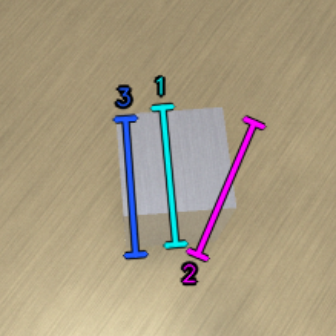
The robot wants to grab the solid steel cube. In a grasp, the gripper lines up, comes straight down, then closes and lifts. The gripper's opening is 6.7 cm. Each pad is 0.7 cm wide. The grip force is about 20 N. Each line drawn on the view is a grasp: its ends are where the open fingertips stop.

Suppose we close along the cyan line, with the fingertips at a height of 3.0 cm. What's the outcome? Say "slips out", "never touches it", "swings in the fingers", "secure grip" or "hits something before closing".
secure grip
